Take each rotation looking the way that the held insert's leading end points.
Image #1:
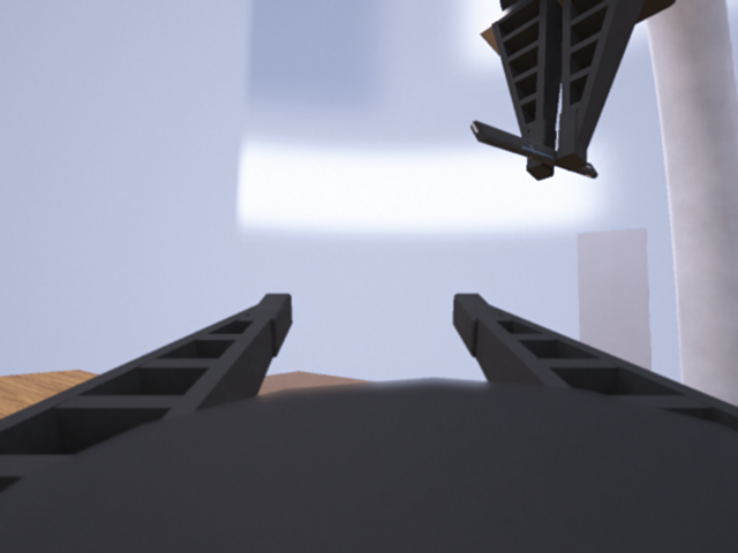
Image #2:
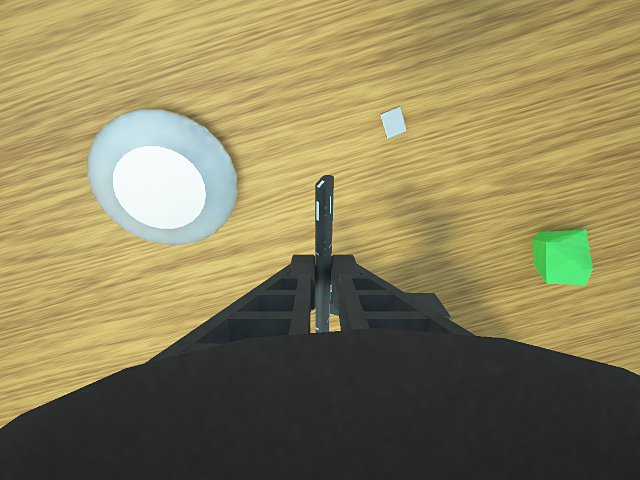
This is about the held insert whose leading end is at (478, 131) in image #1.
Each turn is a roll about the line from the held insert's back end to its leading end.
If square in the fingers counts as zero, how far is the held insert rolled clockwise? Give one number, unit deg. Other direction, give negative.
22
